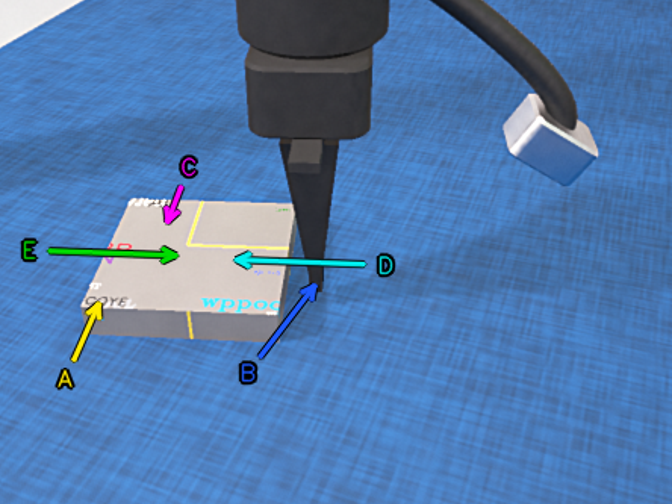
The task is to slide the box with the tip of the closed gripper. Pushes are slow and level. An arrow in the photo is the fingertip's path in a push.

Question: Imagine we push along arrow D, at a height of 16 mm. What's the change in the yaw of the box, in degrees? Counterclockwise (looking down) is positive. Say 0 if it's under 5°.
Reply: 0
